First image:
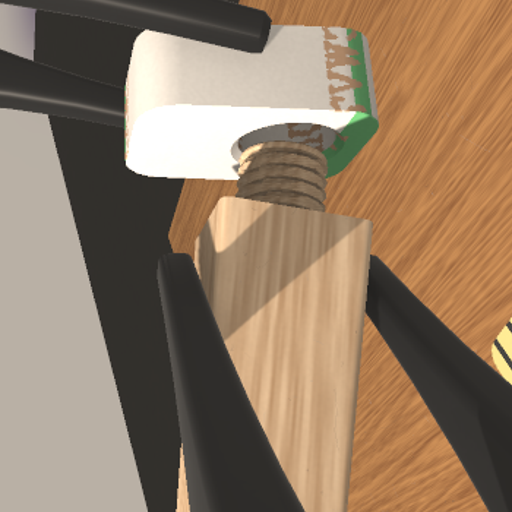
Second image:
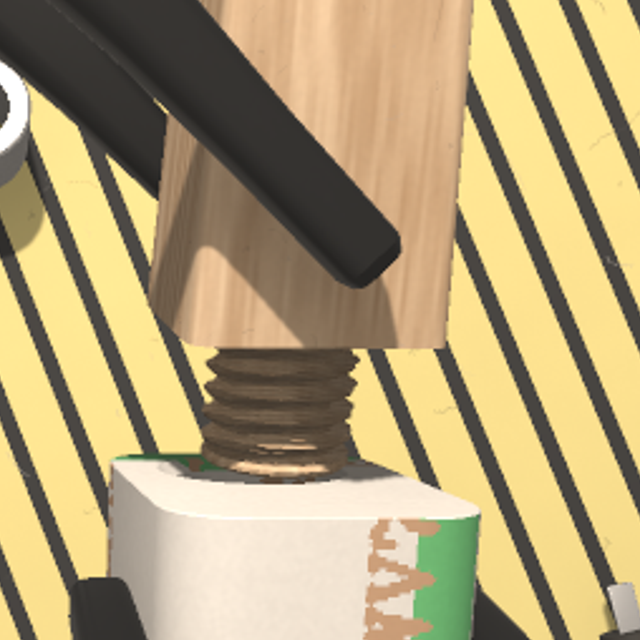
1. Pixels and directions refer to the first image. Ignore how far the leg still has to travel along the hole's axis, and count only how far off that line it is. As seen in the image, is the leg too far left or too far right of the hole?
Too far left
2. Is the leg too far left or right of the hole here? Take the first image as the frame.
left
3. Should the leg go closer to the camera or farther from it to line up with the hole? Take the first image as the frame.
Closer
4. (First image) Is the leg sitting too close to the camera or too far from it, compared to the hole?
Too far
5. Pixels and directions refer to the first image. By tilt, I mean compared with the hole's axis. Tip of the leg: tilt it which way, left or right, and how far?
8° to the left
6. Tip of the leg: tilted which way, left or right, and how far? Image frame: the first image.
8° to the right
